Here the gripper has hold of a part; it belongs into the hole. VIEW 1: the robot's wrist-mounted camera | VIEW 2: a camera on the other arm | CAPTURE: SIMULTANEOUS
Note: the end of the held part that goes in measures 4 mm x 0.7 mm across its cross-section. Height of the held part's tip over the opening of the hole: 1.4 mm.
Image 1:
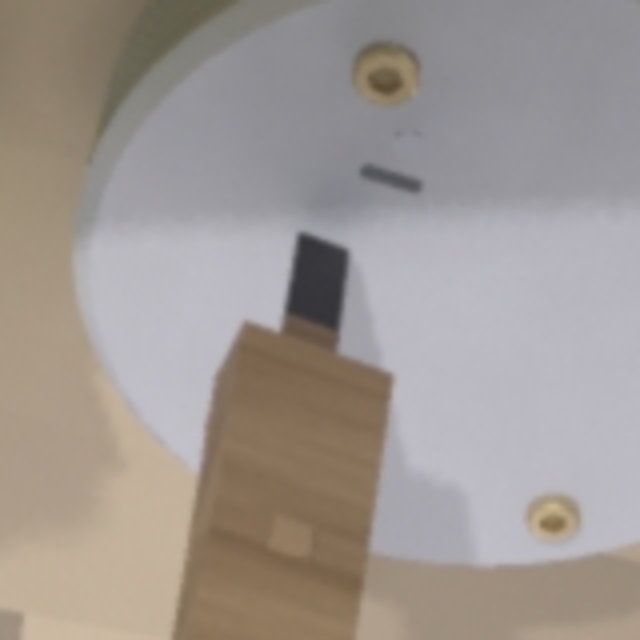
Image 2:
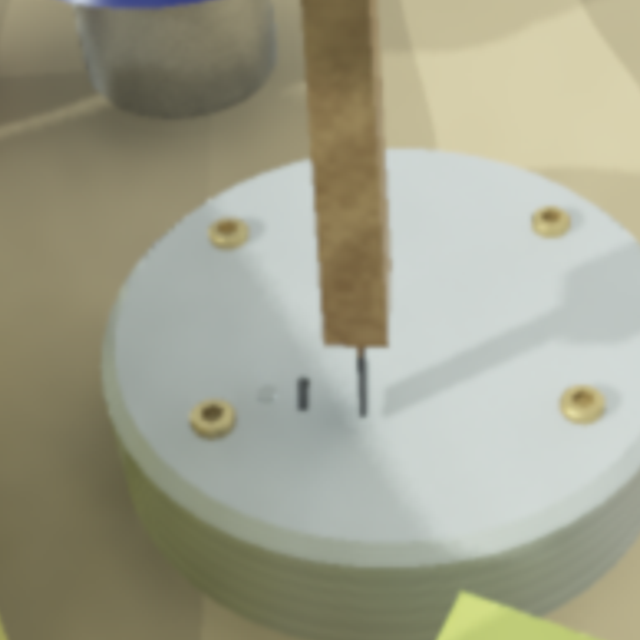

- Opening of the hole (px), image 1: (391, 179)
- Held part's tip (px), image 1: (323, 243)
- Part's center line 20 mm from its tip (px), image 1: (291, 453)
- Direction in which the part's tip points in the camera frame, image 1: [0.15, -0.72, 0.68]
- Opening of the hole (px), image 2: (302, 393)
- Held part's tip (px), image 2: (364, 403)
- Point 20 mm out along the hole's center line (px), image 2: (286, 235)
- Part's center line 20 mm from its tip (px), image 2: (355, 247)
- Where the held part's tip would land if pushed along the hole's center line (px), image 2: (364, 412)
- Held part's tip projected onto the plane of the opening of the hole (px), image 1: (325, 230)
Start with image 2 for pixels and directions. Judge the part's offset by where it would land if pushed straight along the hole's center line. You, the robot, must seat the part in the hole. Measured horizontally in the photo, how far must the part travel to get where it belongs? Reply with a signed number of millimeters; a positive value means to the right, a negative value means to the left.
-5.8 mm
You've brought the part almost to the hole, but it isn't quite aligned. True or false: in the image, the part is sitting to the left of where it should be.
False
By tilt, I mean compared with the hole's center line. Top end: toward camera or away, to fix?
away
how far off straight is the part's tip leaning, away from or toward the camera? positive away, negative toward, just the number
+2°
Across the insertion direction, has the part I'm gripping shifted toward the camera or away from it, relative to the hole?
It has shifted toward the camera.
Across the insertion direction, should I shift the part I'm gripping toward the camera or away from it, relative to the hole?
I should shift it away from the camera.
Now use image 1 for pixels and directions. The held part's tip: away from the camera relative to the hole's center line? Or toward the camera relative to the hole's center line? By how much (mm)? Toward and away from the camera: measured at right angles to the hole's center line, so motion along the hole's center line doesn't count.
5.0 mm away
